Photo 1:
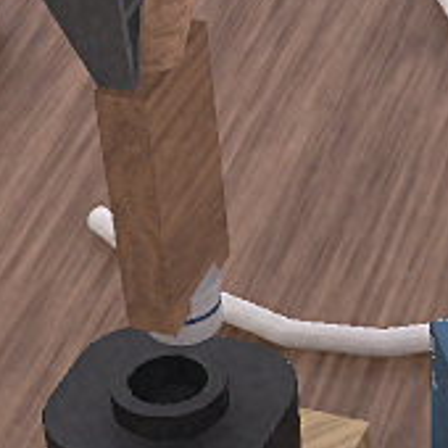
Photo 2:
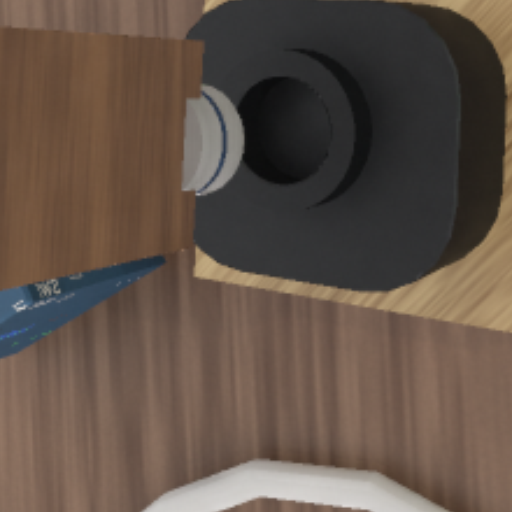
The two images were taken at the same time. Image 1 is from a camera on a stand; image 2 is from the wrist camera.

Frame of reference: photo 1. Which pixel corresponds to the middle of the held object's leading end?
(184, 321)
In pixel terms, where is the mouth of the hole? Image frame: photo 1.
(168, 378)
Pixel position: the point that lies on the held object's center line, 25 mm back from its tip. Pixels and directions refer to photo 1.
(169, 201)
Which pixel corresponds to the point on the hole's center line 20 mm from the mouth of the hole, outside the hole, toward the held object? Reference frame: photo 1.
(157, 285)
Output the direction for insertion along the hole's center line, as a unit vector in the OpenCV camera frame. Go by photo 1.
[0.06, 0.76, 0.65]
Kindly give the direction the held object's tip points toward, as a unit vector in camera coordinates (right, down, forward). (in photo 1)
[0.07, 0.74, 0.67]
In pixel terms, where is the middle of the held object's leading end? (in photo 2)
(197, 138)
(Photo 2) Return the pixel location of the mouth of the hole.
(279, 130)
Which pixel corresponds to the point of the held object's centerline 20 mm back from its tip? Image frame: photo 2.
(98, 145)
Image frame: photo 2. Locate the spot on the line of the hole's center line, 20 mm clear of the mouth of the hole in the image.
(197, 141)
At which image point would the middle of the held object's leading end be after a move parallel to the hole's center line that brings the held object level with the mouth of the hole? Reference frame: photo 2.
(250, 131)
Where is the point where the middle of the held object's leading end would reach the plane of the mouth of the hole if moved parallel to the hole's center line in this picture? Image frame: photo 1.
(191, 381)
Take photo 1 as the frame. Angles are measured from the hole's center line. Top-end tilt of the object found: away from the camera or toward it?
The top end is tilted 2° toward the camera.
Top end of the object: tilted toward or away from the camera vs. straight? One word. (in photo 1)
toward
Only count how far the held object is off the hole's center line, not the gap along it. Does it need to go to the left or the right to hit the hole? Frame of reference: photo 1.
left
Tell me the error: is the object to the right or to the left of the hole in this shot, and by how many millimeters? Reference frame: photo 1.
To the right, 3.9 millimeters
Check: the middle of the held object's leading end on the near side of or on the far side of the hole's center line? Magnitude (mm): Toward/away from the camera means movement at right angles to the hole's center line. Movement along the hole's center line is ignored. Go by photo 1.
near side, 1.5 mm
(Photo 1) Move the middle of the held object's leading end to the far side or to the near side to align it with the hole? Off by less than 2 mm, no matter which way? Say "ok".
ok
